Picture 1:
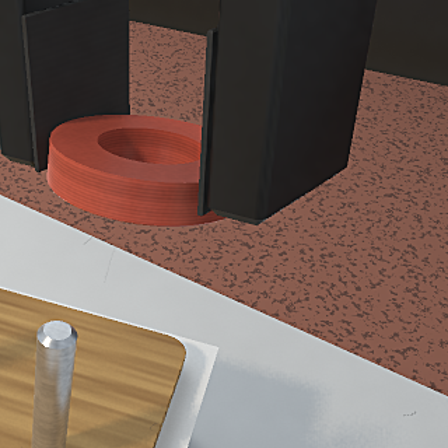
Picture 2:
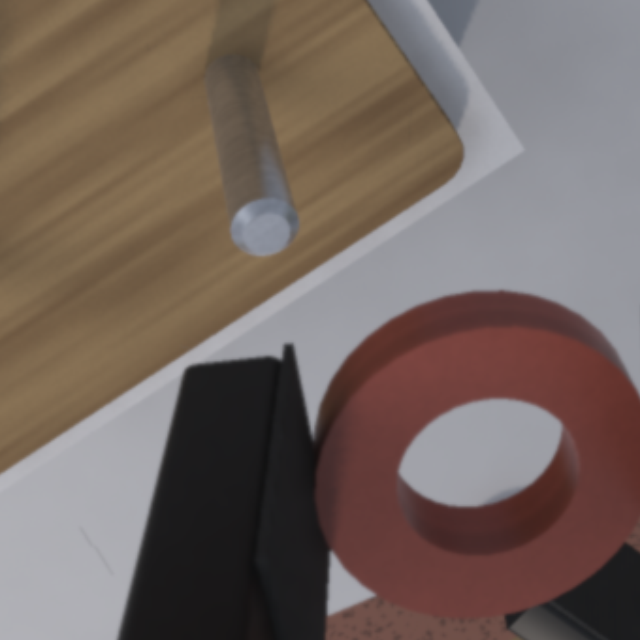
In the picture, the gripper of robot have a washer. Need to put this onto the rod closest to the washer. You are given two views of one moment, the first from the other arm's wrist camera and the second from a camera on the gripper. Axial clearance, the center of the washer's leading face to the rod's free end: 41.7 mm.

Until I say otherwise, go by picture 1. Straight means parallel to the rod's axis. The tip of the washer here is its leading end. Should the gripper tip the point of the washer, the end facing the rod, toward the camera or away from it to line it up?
Away from it
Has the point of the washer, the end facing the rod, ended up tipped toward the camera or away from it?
Toward the camera
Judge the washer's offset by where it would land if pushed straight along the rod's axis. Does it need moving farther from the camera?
Yes.
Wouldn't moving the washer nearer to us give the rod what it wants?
No
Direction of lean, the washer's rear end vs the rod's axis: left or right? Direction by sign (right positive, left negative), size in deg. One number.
+1
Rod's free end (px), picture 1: (57, 330)
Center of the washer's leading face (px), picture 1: (144, 186)
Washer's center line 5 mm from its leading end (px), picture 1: (149, 155)
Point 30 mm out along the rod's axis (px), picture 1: (67, 210)
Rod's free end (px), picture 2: (266, 233)
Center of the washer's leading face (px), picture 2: (476, 433)
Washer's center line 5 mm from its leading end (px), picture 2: (485, 467)
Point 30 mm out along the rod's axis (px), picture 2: (303, 397)
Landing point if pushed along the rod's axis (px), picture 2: (382, 200)
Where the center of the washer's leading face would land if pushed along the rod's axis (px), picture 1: (114, 365)
